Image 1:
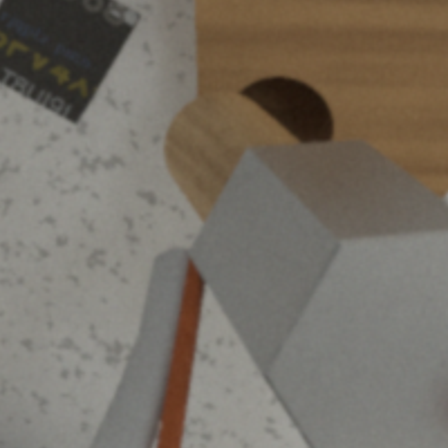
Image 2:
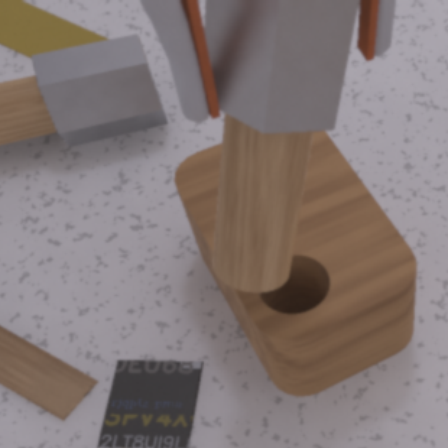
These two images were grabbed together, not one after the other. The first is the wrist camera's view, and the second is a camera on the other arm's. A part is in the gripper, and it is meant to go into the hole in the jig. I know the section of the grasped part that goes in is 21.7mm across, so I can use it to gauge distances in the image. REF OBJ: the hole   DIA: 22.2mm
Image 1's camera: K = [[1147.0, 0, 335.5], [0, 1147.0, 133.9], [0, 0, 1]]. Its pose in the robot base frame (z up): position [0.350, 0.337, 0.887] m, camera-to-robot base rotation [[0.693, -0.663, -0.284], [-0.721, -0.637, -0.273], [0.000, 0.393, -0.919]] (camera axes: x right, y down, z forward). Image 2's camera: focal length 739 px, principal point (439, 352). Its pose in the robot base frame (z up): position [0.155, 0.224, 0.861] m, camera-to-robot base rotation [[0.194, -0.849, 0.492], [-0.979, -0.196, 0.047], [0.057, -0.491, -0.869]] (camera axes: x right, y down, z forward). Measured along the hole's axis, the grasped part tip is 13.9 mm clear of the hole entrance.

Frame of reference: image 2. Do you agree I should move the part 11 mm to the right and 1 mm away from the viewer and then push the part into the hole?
Not yet. Swing the part's back end 17° to the left and 12° toward the viewer, pivoting on its tip. Then make that move, and push it straight in.
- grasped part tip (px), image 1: (219, 146)
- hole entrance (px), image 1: (279, 127)
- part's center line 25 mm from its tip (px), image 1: (254, 185)
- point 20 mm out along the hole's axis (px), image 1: (274, 168)
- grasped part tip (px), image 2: (251, 267)
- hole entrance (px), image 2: (294, 283)
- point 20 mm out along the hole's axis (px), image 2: (286, 243)
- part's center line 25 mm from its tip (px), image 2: (260, 194)
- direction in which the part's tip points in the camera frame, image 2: [-0.27, 0.70, 0.67]
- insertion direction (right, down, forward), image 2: [-0.06, 0.49, 0.87]
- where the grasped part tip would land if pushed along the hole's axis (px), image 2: (259, 294)
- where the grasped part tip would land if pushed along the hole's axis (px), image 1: (225, 118)
